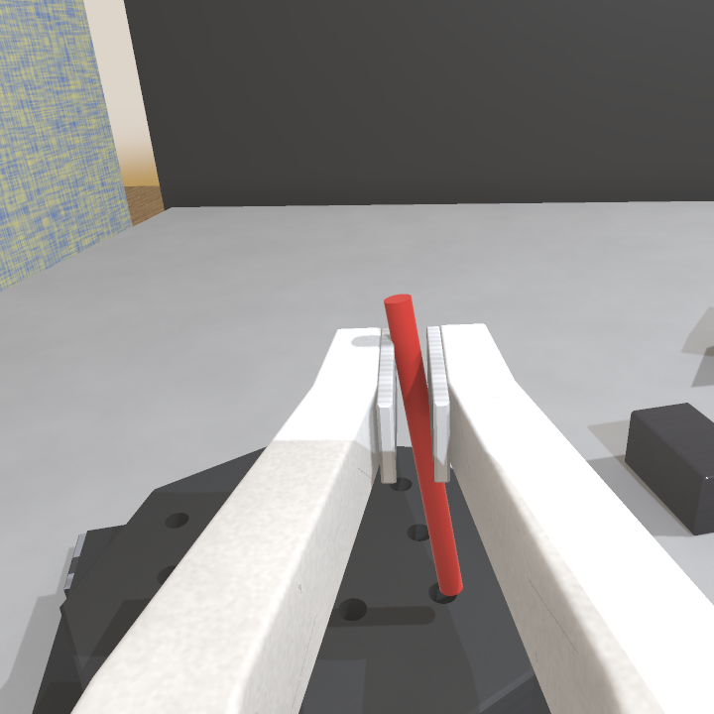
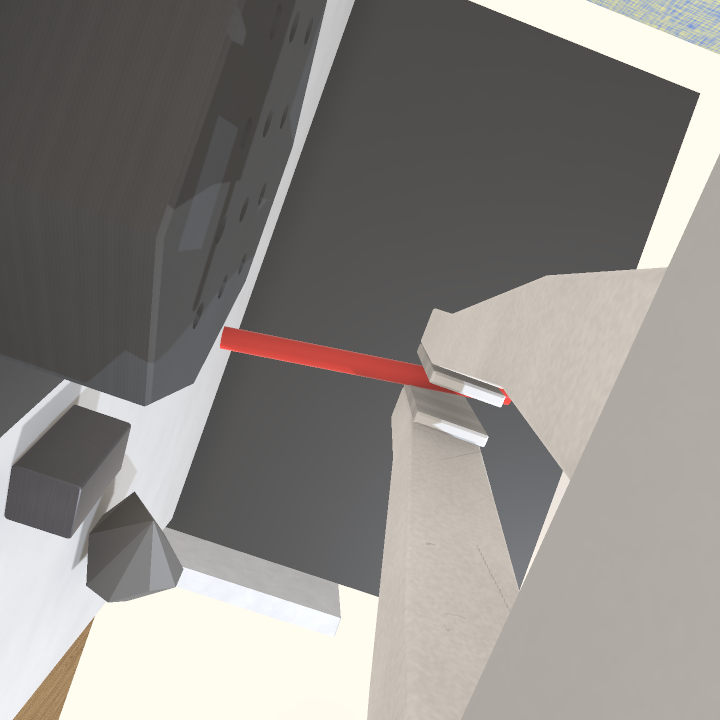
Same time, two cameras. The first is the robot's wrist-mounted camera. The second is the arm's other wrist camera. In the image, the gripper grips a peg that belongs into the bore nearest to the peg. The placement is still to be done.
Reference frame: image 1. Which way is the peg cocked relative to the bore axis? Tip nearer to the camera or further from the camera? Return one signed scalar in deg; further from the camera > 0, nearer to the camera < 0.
-3
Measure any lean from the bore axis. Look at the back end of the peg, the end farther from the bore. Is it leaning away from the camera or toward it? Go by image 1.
Away
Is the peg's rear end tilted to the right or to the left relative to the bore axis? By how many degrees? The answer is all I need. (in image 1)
8 degrees left
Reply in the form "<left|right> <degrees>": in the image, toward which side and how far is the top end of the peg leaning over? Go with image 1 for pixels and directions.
left 8
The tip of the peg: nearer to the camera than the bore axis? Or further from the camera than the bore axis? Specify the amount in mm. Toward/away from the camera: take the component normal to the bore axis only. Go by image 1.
5.5 mm nearer
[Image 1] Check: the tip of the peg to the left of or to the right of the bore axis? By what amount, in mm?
1.8 mm right
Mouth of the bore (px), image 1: [442, 592]
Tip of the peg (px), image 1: [451, 587]
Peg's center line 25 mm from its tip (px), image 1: [432, 487]
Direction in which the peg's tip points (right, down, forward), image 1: [0.20, 0.91, 0.37]
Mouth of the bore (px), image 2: [198, 315]
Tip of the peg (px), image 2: [222, 337]
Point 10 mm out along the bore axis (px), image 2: [241, 330]
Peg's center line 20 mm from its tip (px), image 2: [315, 355]
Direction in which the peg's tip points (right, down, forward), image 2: [-0.98, -0.19, -0.10]
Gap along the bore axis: 7.3 mm
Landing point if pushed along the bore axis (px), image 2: [189, 325]
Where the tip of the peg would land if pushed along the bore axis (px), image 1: [451, 612]
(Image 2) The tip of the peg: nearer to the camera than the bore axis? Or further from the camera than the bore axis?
Nearer
